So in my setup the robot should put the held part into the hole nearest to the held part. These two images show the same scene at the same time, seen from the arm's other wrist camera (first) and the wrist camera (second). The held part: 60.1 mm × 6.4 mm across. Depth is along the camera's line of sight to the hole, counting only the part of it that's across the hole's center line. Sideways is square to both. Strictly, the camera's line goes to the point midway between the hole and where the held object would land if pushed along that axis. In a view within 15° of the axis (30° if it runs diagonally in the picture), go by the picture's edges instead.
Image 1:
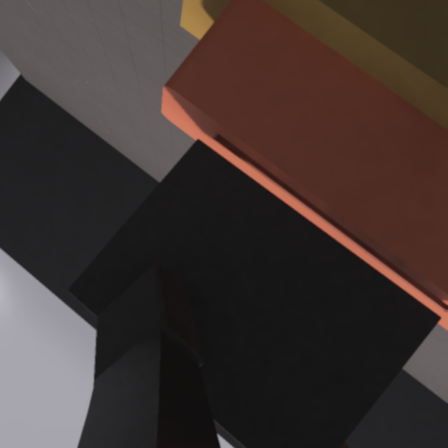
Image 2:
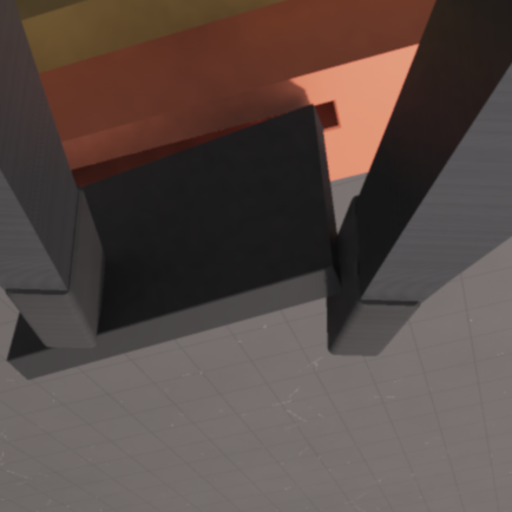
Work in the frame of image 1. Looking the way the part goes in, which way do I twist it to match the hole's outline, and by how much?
Clockwise, 7°
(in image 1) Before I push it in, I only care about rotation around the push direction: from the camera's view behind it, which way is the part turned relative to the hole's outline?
Counterclockwise
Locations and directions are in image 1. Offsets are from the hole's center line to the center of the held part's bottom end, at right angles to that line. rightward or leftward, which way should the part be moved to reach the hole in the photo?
rightward
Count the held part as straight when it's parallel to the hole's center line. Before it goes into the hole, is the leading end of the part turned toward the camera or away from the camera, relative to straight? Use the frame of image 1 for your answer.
away
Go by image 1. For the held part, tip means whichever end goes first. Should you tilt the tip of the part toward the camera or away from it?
toward
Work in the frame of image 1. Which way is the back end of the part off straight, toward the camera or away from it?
Toward the camera, by 8°.
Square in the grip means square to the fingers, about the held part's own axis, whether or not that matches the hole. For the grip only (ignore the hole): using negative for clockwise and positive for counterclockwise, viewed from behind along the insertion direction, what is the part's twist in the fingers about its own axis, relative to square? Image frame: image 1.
26°
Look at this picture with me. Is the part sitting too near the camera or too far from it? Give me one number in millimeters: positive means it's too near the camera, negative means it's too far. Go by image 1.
+1 mm
